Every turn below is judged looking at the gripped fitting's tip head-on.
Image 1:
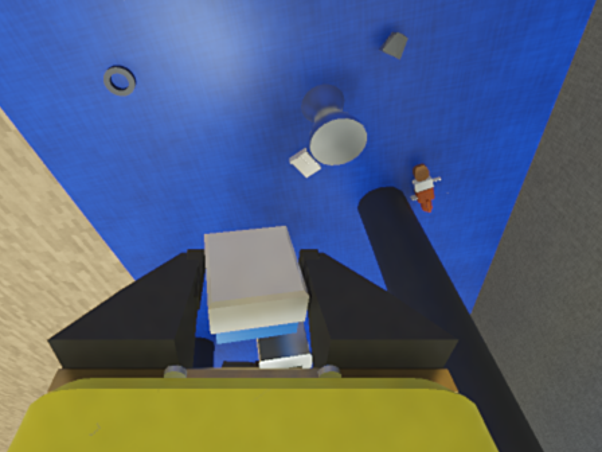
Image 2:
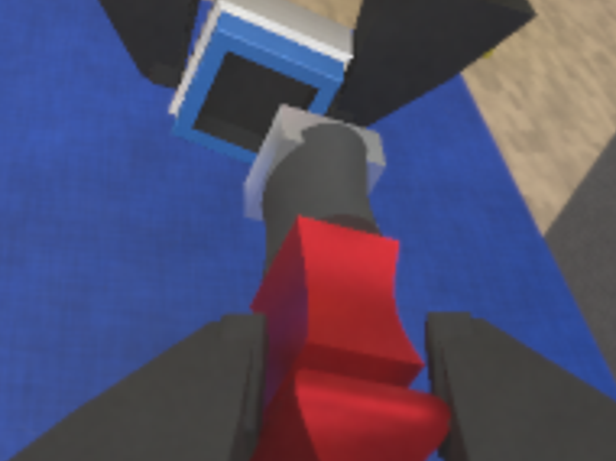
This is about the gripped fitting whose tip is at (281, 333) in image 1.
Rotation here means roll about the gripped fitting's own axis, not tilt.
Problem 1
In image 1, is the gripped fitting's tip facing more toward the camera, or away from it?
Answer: Toward
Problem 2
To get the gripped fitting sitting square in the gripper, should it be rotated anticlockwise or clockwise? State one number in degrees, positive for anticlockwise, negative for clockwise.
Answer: -24
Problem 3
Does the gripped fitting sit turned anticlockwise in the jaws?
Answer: Yes
